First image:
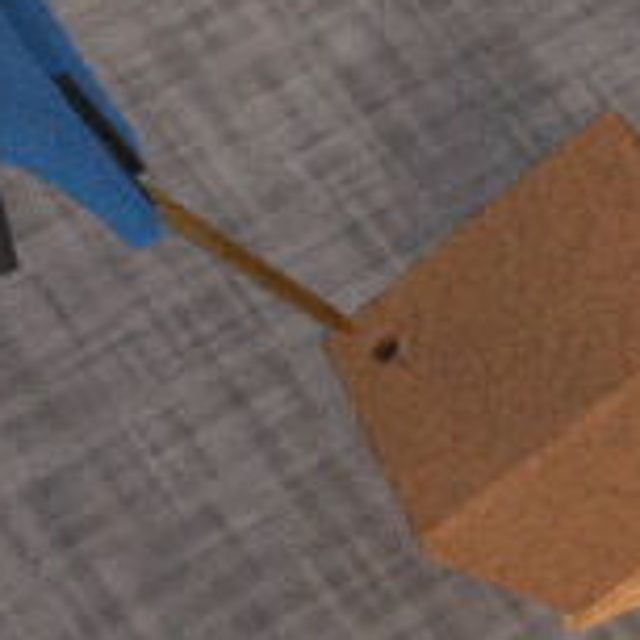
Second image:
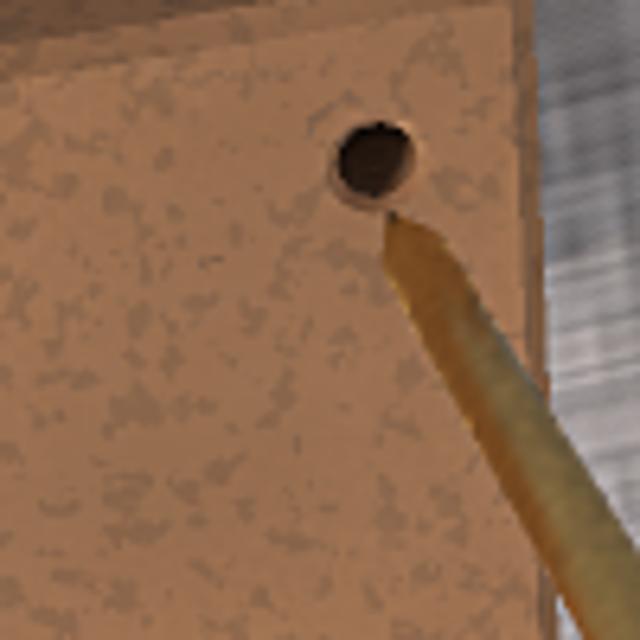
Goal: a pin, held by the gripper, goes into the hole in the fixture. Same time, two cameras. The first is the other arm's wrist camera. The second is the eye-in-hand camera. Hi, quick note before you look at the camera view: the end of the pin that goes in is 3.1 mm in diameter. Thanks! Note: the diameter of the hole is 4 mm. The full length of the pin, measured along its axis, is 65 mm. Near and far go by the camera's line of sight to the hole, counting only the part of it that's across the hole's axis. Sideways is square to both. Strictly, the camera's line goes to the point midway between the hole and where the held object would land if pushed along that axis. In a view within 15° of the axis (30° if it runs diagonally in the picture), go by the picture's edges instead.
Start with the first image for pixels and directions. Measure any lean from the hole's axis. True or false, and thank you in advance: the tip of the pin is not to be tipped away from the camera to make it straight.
False
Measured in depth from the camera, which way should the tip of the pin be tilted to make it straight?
Away from the camera
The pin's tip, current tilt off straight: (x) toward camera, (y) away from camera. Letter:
x
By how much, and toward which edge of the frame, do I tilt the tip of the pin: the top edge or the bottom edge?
3° toward the top edge
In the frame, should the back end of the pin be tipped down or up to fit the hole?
down
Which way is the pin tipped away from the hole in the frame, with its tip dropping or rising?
dropping
